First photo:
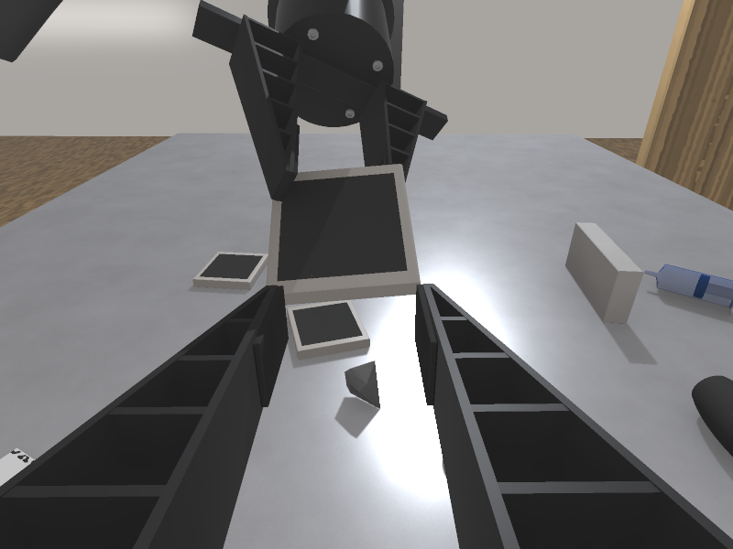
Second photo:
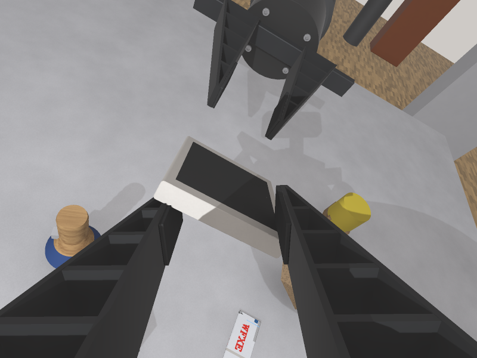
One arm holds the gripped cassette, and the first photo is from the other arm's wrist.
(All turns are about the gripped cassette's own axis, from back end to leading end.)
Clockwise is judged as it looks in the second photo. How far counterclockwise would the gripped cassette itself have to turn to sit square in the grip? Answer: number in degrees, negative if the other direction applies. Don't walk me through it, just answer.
31
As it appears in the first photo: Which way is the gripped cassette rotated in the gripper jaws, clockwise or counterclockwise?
Counterclockwise
